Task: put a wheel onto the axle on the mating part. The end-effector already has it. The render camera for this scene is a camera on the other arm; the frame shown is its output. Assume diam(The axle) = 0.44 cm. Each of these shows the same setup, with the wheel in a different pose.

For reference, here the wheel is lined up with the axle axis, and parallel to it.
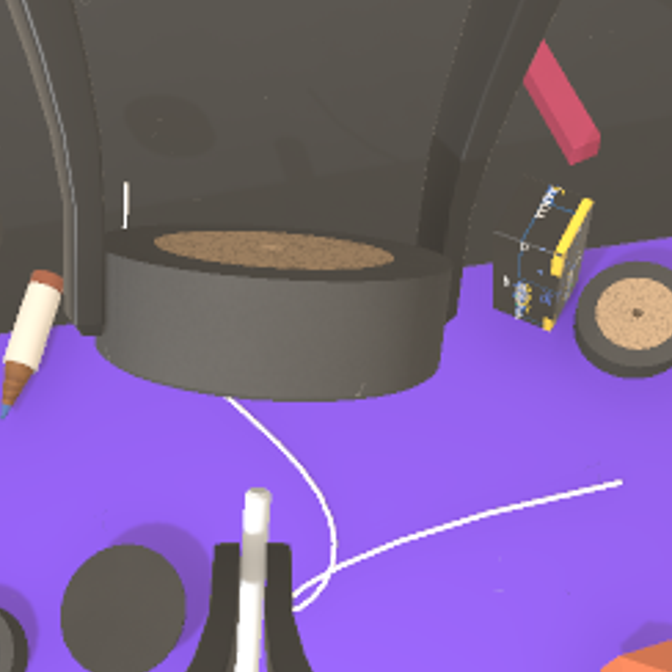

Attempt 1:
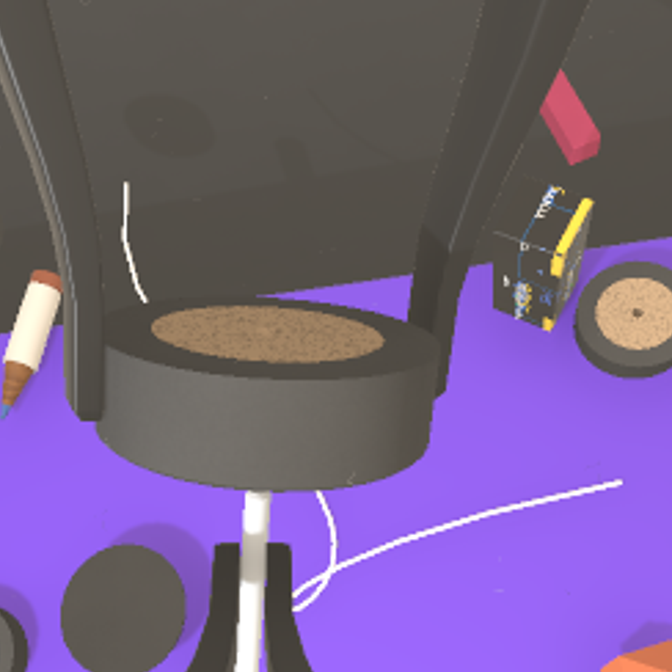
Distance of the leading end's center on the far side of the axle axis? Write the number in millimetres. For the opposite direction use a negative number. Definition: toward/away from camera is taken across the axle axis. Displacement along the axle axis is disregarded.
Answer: -0.1
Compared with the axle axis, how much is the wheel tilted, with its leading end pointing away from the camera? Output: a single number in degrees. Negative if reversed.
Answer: 0
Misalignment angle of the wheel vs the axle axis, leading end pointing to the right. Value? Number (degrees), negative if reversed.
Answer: 0

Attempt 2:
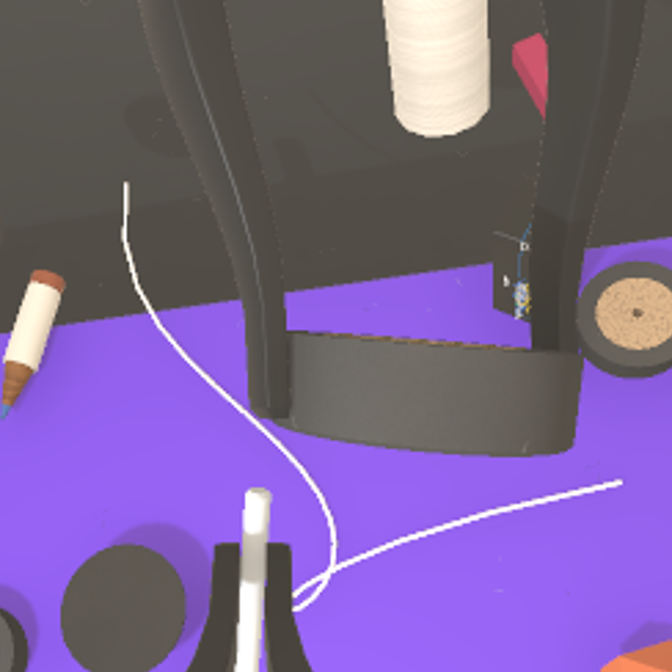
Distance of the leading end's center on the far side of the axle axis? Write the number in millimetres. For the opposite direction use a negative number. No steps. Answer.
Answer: 16.8
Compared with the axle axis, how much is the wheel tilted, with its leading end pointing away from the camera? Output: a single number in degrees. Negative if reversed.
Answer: -12

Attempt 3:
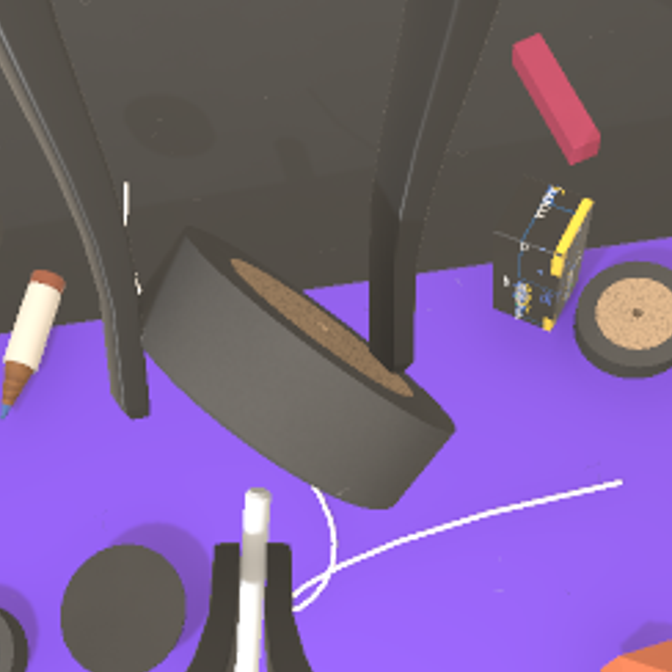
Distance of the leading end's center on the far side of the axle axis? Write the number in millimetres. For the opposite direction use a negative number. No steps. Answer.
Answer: 3.0
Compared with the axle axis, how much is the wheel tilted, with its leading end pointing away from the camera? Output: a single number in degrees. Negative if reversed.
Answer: -3
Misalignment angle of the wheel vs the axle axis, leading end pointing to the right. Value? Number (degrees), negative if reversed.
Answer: -32
